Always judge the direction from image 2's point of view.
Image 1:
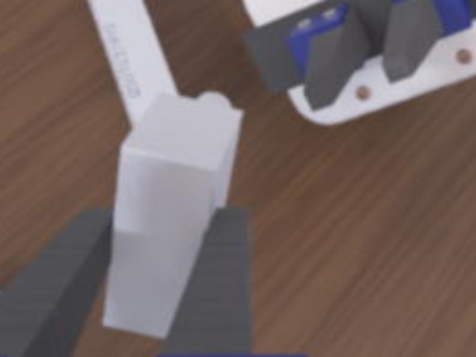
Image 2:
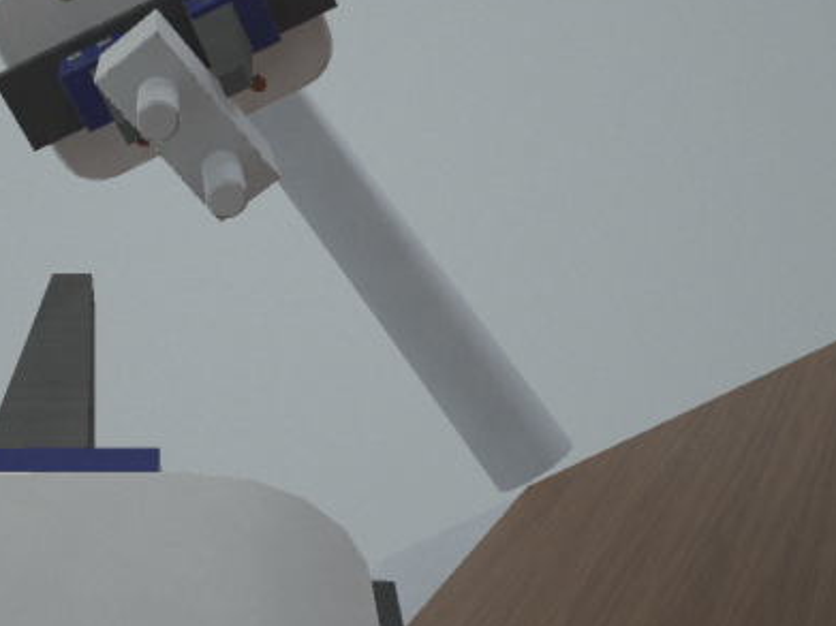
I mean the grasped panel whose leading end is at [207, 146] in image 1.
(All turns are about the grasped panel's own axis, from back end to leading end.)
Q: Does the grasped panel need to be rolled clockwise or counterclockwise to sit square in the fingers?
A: Clockwise

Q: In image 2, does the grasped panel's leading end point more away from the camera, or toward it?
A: Toward
